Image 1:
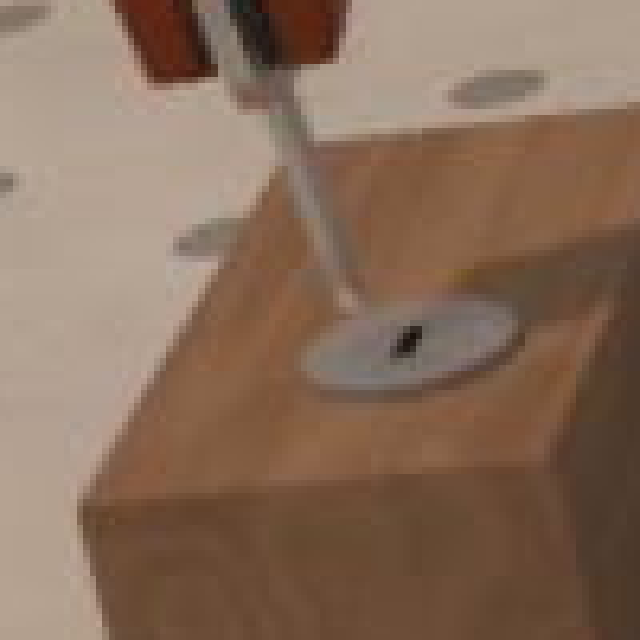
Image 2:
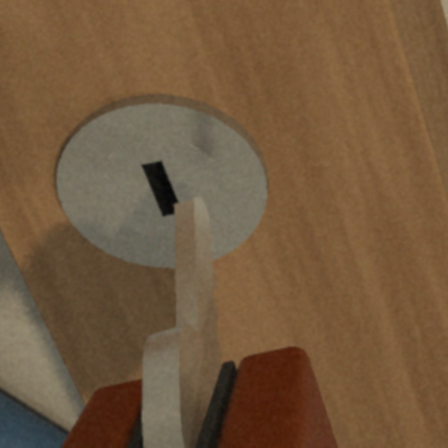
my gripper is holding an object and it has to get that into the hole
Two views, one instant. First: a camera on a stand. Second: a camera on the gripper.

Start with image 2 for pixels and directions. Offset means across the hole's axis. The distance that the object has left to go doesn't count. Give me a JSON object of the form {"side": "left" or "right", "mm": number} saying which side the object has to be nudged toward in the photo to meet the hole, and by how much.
{"side": "left", "mm": 3}
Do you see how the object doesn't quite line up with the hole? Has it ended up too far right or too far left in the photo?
It's ended up too far right.
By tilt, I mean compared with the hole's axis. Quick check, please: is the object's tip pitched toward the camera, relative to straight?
No
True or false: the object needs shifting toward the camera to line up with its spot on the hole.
False
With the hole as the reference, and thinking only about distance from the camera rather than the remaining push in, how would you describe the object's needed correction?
Further from the camera
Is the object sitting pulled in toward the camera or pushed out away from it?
Pulled in toward the camera, 2 mm.
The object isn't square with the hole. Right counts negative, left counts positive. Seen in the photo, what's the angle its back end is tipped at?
-7.4°
